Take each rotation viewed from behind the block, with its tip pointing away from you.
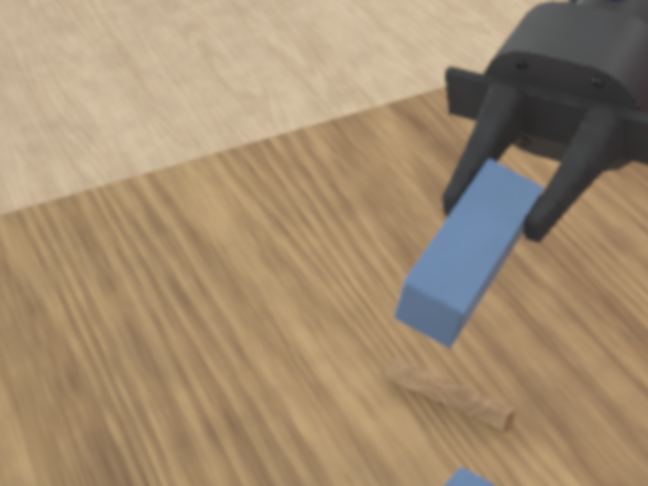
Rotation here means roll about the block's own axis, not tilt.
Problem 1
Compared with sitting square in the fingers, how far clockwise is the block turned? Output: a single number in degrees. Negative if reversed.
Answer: -18
